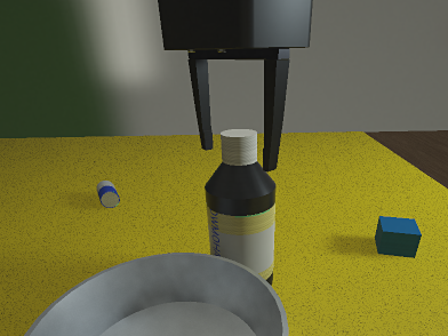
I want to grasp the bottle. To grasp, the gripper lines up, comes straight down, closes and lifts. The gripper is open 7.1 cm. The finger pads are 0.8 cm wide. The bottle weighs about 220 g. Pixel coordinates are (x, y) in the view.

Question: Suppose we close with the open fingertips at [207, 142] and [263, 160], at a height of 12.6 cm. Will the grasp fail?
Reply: No.
